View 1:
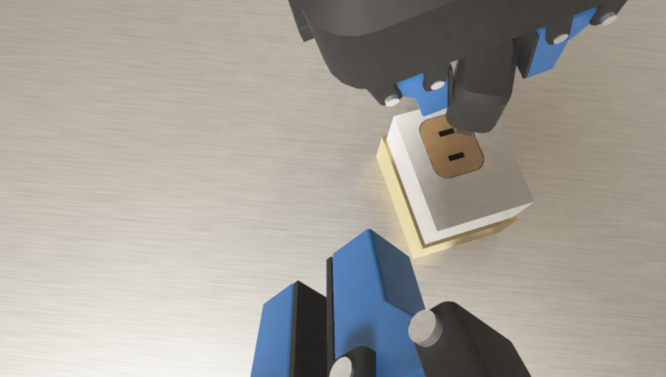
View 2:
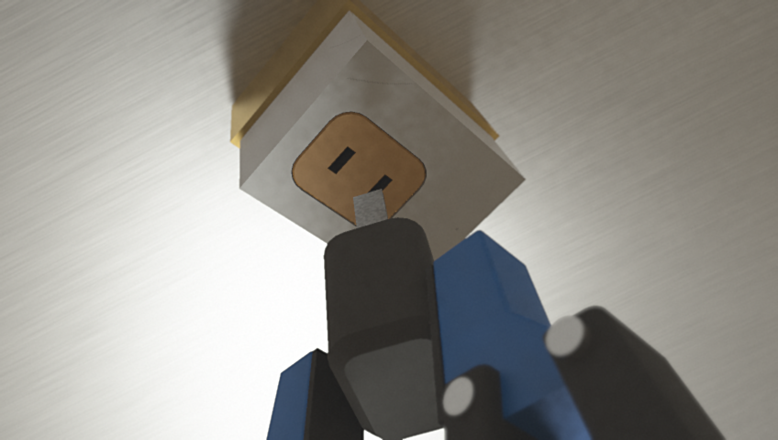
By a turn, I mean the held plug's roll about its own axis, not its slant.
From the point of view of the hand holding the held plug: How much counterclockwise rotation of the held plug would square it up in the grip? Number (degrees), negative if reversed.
31
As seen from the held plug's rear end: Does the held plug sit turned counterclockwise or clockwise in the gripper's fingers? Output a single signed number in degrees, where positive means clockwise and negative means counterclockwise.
31
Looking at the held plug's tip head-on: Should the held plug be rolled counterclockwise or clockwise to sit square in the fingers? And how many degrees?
31 deg clockwise
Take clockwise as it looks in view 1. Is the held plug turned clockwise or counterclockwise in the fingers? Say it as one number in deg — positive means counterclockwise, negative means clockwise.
-31
